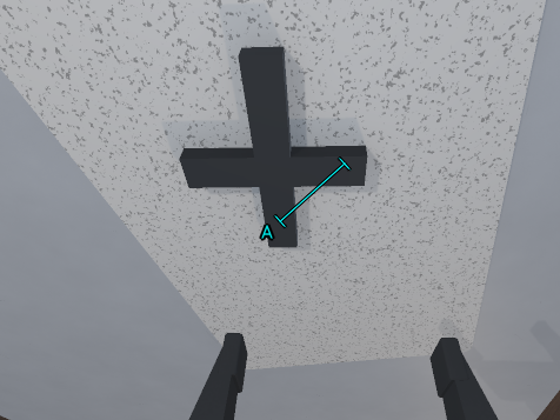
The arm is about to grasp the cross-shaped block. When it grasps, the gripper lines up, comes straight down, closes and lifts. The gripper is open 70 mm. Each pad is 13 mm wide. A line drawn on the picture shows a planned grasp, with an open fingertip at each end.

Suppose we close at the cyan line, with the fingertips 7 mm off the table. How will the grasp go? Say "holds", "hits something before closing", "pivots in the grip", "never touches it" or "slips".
hits something before closing
